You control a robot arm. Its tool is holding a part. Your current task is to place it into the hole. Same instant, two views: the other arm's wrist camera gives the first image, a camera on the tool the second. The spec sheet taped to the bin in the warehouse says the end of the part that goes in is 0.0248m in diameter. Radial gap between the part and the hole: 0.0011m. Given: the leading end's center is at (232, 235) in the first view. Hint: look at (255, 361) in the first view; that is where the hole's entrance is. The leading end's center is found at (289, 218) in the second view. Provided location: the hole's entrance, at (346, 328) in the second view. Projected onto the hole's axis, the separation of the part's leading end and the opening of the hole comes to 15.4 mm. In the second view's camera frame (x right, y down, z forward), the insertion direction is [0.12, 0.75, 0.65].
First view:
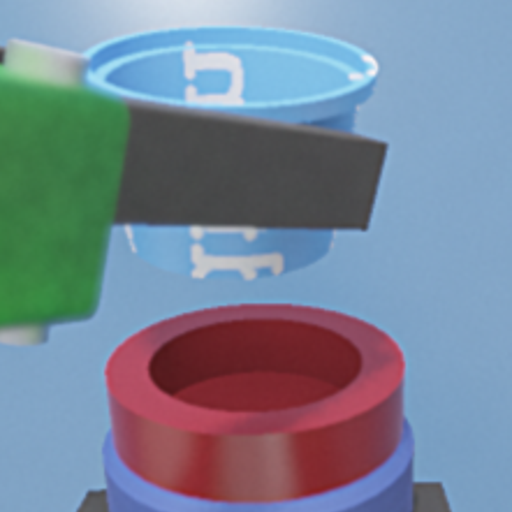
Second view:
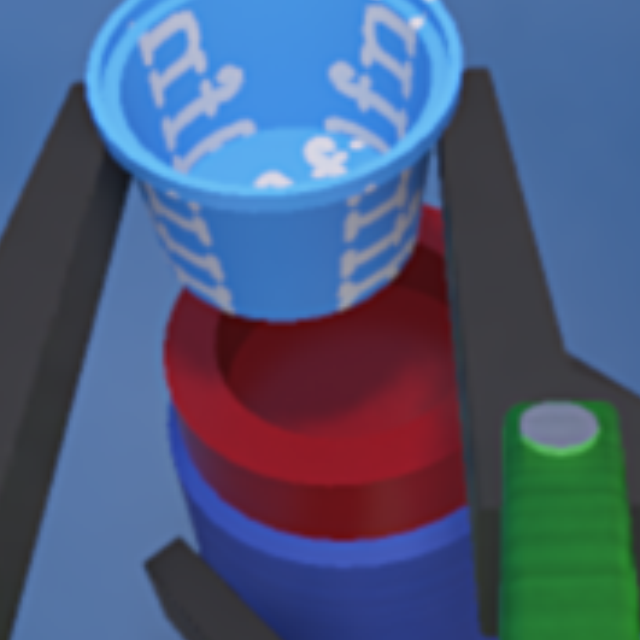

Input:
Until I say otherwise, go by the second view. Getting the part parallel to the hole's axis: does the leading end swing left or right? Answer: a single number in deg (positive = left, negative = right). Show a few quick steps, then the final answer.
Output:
Leading end at (289, 218)
20 mm back along its center line: (274, 62)
If it were straight, that would be at (258, 60)
The difference has a component of 14.6 px right
At about 11.41 px/mm, that's 14.6 / 11.41 = 1.3 mm
Its tail end leans asin(1.3 / 20) = 4° that way, so its leading end points left
So: -4
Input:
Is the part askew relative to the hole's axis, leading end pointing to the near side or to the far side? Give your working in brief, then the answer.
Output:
Leading end at (289, 218)
20 mm back along its center line: (274, 62)
If it were straight, that would be at (258, 60)
The difference has a component of 4.7 px to the near side
At about 7.32 px/mm, that's 4.7 / 7.32 = 0.6 mm
Its tail end leans asin(0.6 / 20) = 2° that way, so its leading end points to the far side
So: far side
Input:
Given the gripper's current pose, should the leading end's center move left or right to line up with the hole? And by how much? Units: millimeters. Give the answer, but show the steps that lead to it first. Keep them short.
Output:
Leading end at (289, 218), hole at (346, 328)
Gap along the axis ≈ 15.4 mm
Pushed straight in, it lands at (309, 324)
Its miss has a component of 36.2 px left
Scale that way ≈ 9.93 px/mm
Offset = 36.2 / 9.93 = 3.6 mm
So: right, 3.6 mm
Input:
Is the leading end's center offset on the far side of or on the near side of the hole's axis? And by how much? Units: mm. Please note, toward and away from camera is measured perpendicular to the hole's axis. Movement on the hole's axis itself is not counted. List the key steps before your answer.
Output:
The second view: leading end at (289, 218), hole at (346, 328)
The first view: leading end at (232, 235), hole at (255, 361)
Let g be the gap along the axis, d the offset away from the second view's camera, and s the offset to the right in the second view
s ≈ -3.6 mm
In the second view it looks 11.2 mm out along the axis: 0.66 g + 0.75 d + 0.01 s = 11.2
In the first view it looks 15.3 mm out along the axis: 0.9 g + 0.36 d - 0.25 s = 15.3
Solving: g = 15.4 mm, d = 1.4 mm
So: far side, 1.4 mm
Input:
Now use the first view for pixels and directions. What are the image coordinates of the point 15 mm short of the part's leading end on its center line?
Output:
(229, 110)
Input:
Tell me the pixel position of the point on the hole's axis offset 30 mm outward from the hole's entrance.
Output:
(244, 118)
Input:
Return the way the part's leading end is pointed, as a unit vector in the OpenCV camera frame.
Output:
[-0.03, 0.82, 0.57]
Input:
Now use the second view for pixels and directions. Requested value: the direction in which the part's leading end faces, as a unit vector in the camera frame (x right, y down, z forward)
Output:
[0.05, 0.74, 0.67]
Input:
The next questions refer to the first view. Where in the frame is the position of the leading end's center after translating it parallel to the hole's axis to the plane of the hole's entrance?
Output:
(238, 351)
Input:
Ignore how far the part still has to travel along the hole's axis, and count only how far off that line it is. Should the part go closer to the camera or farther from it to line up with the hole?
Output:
Closer
